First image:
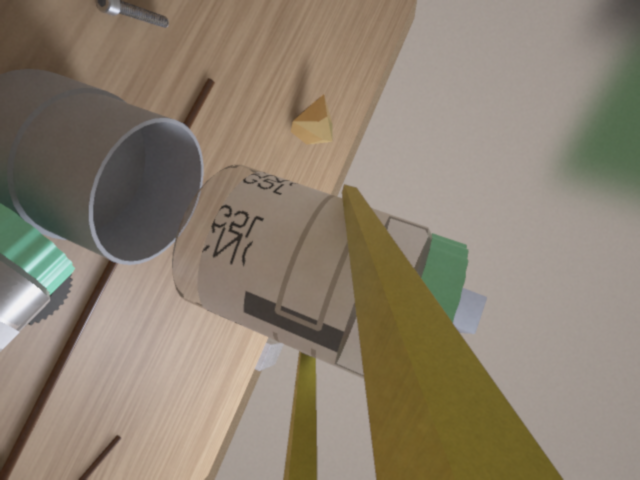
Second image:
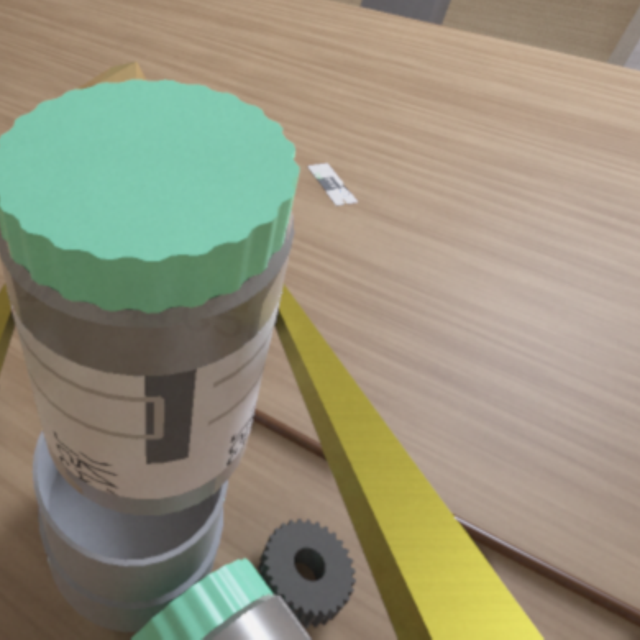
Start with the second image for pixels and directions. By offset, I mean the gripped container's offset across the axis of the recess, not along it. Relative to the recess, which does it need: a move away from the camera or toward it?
away
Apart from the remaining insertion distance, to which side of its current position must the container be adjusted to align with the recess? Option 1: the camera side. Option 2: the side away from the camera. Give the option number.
2
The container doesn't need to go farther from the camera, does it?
Yes, it does.
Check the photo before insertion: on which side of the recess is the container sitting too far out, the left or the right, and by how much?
The right, 5 mm
